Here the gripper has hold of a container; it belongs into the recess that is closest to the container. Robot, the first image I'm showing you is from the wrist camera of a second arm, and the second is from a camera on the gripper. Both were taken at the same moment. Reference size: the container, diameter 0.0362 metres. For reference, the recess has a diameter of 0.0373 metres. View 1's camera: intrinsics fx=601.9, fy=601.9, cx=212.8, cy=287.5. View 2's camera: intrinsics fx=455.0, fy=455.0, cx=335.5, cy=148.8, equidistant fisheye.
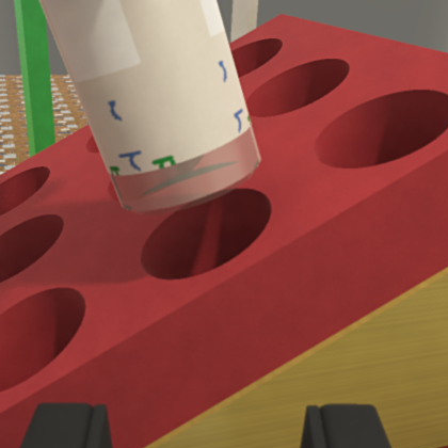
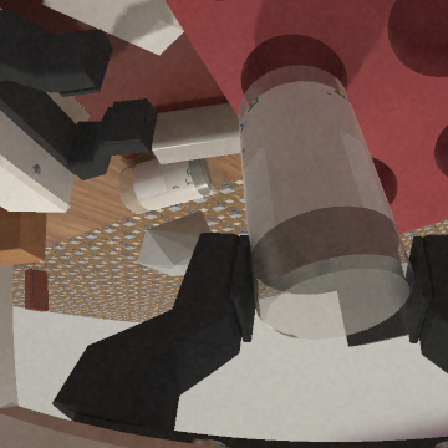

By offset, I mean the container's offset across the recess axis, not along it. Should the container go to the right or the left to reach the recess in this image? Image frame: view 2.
The left

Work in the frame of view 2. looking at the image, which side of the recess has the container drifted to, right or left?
right

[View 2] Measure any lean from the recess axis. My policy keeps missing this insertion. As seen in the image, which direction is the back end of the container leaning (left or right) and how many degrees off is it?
Right, 12 degrees

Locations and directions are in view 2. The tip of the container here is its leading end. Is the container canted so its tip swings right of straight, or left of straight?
Left

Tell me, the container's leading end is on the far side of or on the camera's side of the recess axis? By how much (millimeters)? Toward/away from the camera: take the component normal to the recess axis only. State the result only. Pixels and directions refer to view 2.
2.3 mm to the far side

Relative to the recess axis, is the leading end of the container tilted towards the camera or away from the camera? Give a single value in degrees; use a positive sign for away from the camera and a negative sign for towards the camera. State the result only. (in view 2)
-3

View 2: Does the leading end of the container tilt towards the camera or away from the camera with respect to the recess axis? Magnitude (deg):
3° towards
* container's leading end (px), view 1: (192, 186)
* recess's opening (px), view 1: (204, 231)
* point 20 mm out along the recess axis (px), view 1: (170, 166)
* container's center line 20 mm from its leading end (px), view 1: (165, 107)
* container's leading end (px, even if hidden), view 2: (293, 109)
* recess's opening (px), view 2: (293, 83)
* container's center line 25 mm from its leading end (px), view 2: (305, 162)
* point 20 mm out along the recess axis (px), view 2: (289, 115)
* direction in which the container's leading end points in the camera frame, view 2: [-0.20, -0.67, 0.72]
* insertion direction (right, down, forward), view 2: [0.00, -0.61, 0.79]
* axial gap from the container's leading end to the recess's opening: 12.6 mm
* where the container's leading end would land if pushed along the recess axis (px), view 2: (296, 89)
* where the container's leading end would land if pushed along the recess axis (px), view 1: (213, 226)
